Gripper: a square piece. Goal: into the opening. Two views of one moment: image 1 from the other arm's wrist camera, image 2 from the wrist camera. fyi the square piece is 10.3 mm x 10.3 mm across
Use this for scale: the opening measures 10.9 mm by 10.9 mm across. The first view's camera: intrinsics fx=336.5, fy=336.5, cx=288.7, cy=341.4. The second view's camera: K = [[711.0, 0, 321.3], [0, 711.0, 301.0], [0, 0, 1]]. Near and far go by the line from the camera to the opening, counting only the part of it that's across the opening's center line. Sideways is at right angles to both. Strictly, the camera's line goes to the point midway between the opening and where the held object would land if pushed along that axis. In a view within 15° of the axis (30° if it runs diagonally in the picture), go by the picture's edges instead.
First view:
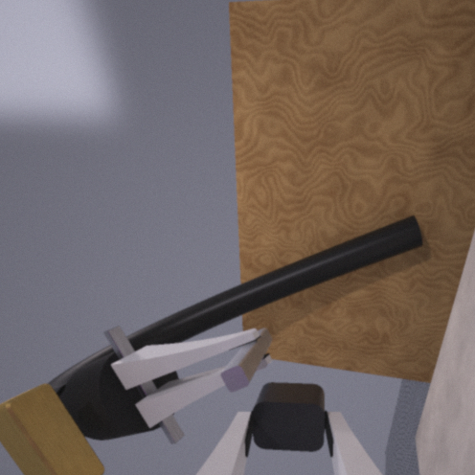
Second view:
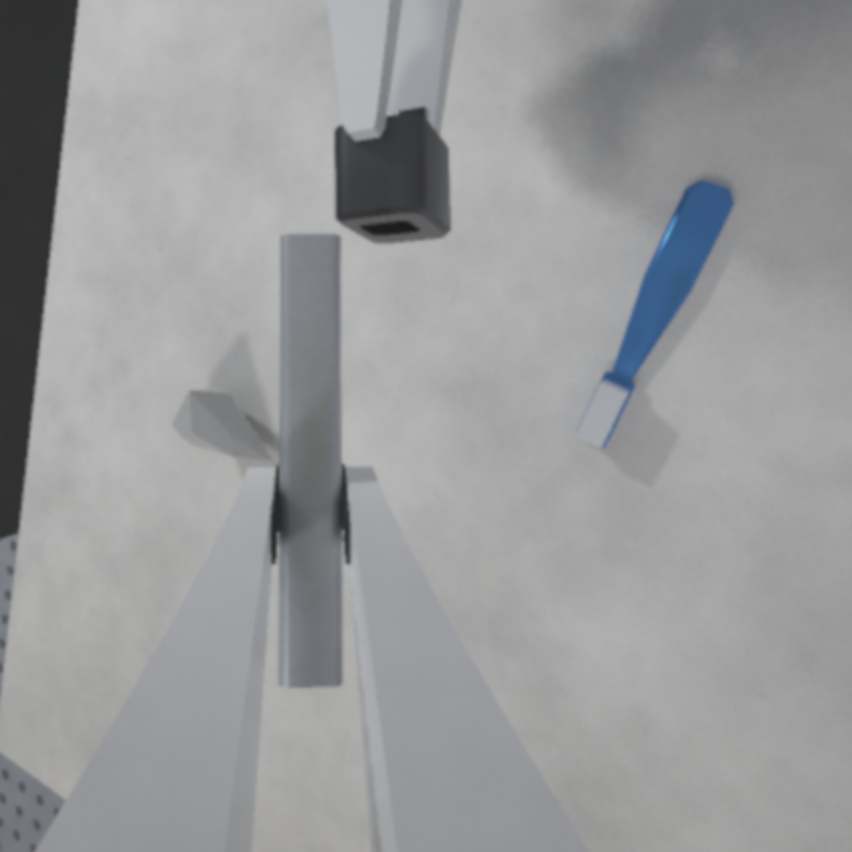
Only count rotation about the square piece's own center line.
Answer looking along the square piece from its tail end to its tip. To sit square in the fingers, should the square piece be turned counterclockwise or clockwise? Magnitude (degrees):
0°
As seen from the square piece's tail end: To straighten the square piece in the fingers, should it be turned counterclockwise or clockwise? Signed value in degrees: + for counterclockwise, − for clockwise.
0
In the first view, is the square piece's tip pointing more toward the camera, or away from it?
toward
